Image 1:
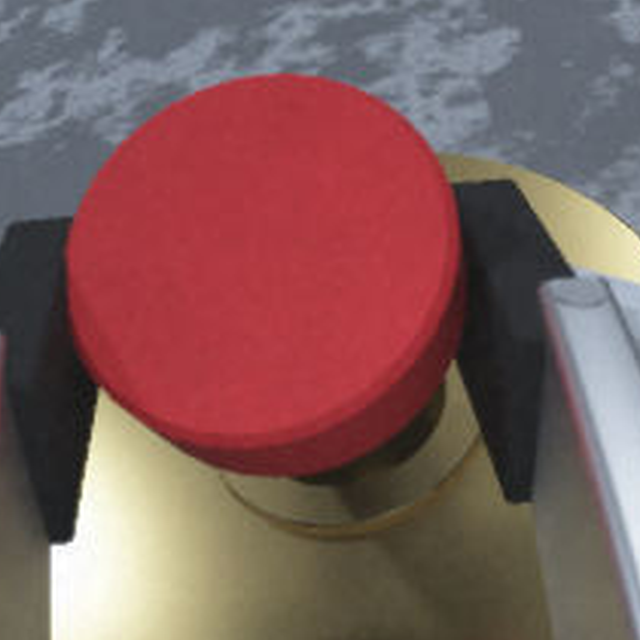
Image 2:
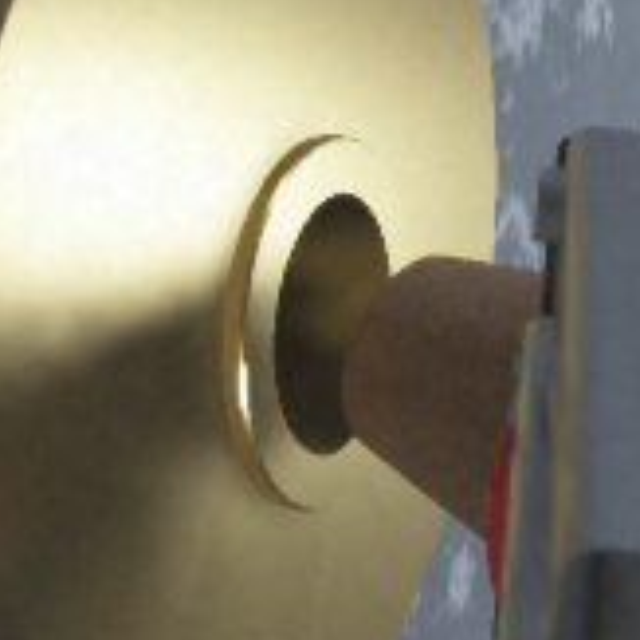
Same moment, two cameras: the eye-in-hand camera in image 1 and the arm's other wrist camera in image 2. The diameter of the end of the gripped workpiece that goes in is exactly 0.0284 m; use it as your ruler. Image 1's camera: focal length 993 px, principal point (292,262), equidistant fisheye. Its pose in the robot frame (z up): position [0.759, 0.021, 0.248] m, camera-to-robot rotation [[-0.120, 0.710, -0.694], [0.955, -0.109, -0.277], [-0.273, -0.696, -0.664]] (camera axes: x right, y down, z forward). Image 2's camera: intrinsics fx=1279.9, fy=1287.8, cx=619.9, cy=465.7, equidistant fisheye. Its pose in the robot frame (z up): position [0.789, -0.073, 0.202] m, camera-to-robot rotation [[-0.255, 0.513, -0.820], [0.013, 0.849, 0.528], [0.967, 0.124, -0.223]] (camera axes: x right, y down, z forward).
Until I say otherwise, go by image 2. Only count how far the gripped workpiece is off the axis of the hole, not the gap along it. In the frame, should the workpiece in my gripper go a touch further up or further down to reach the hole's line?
up
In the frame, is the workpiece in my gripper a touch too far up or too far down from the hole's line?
down
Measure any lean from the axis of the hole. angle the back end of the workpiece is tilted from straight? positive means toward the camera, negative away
+16.6°
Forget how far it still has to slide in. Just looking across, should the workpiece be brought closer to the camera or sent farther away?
farther away
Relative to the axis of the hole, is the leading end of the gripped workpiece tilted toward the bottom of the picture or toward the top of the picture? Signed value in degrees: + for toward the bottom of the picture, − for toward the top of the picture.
-13.7
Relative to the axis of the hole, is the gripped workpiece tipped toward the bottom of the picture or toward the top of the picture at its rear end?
down
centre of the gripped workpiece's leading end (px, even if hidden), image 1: (329,371)
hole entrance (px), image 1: (345,399)
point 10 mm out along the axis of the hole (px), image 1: (328,355)
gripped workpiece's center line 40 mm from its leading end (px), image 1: (250,244)
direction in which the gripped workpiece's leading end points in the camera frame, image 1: [0.22, 0.40, 0.89]
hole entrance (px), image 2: (337,324)
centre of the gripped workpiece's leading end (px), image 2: (417,355)
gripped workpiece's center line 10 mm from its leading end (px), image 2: (488,387)
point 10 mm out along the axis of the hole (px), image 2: (420,332)
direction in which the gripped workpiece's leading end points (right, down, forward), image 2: [-0.81, -0.36, 0.46]
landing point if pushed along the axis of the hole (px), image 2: (324,346)
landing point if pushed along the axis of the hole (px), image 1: (348,420)
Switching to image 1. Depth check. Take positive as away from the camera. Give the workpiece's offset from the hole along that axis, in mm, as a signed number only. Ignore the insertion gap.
-3.7
